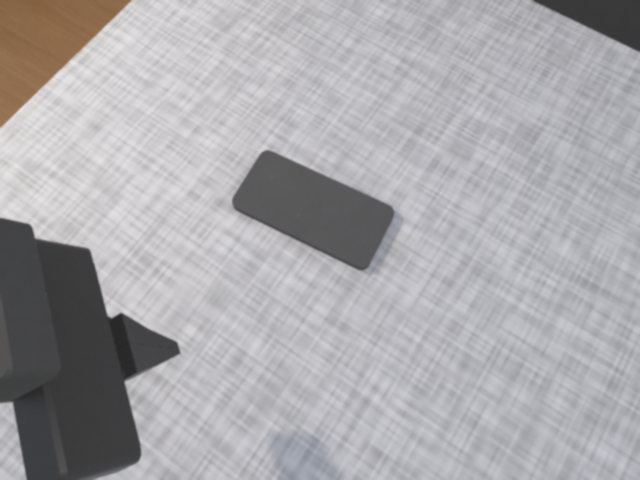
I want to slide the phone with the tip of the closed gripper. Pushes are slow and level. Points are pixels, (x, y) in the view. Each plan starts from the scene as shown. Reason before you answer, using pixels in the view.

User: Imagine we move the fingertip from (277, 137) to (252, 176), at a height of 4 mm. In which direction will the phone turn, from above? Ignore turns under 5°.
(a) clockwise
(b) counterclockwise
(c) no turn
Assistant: Center of mass: (312, 208)
Looking along the push, its line passes 67 mm right of the center of mass.
Pushing on the right turns it counterclockwise.
Answer: b

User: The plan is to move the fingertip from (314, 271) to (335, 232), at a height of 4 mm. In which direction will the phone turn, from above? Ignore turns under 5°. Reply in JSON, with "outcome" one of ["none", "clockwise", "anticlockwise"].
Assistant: Center of mass: (312, 208)
Looking along the push, its line passes 30 mm right of the center of mass.
Pushing on the right turns it counterclockwise.
Answer: {"outcome": "anticlockwise"}
